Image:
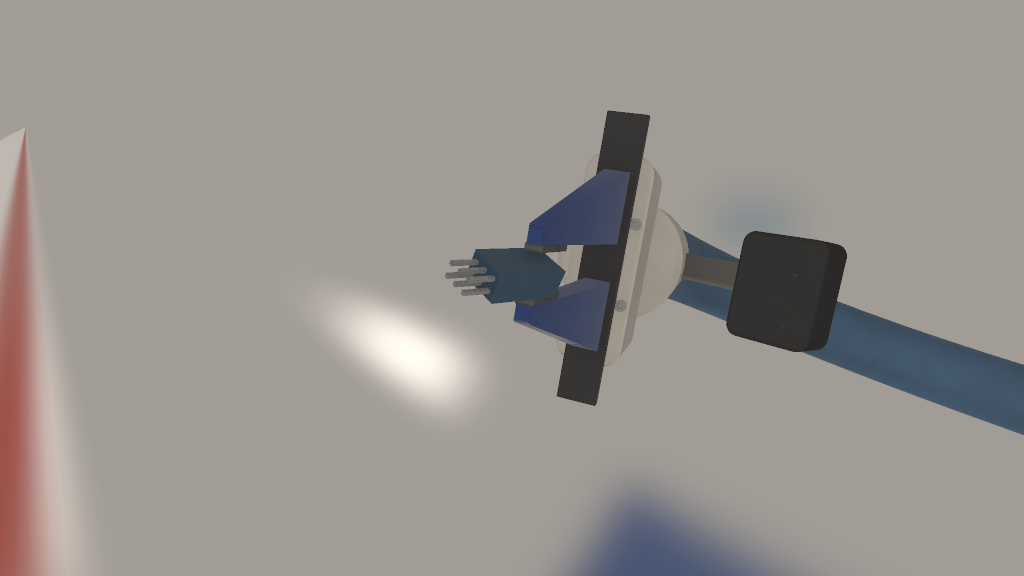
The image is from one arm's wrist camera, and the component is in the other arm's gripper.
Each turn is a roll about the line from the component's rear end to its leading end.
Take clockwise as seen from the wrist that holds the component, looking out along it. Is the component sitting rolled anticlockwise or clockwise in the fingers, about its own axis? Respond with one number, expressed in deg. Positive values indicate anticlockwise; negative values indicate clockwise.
23
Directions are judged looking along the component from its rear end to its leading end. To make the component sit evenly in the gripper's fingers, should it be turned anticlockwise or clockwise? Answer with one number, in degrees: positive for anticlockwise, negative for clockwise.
-23
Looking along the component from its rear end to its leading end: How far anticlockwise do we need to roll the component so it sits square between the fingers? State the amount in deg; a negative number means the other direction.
-23
